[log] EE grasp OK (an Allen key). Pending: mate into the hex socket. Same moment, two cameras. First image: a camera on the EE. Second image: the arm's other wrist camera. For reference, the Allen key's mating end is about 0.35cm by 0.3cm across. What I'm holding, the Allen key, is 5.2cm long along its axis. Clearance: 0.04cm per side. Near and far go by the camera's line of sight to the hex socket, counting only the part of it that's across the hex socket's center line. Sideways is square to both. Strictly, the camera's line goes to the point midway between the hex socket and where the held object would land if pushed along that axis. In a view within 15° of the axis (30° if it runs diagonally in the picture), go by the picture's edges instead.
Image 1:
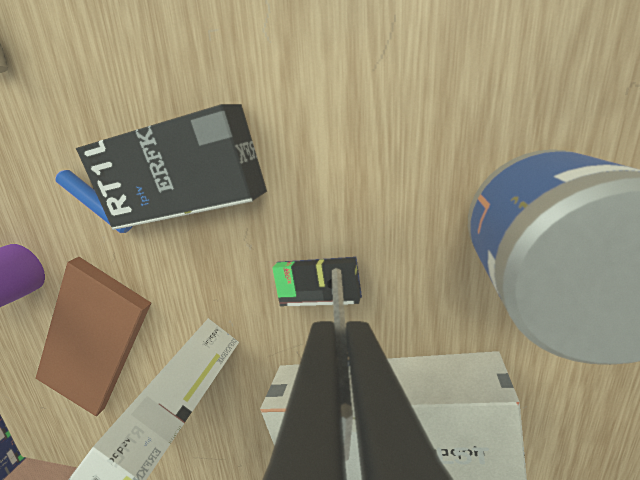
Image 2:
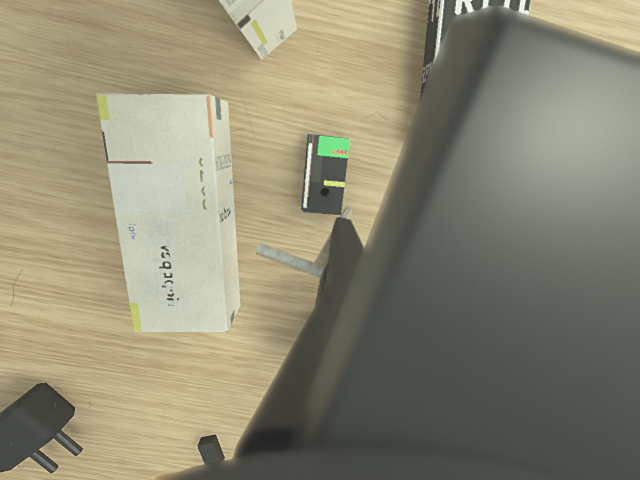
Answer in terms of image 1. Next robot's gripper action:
Swing the Allen key's back end 17° left and 11° towards the camera, pivoting on its tip. Roll it 10° counterclockwise, as seen from its back end. Move the Allen key 10 mm away from the camera. Then guide it straight in.
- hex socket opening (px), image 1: (331,284)
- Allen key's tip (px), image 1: (336,271)
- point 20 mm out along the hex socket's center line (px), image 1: (320,309)
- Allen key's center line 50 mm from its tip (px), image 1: (345,415)
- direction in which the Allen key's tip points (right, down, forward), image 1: [0.00, -0.55, 0.84]
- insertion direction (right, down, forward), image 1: [0.22, -0.29, 0.93]
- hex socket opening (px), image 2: (324,192)
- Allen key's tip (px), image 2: (348,210)
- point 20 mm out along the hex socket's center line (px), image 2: (329,200)
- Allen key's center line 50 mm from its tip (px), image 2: (316,270)
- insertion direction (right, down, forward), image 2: [-0.07, -0.28, 0.96]
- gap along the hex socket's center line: 11 mm
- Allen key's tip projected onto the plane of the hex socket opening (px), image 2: (344,205)
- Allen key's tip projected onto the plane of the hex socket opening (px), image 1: (341,260)
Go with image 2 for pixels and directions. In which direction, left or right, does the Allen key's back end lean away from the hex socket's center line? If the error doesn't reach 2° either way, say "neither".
left
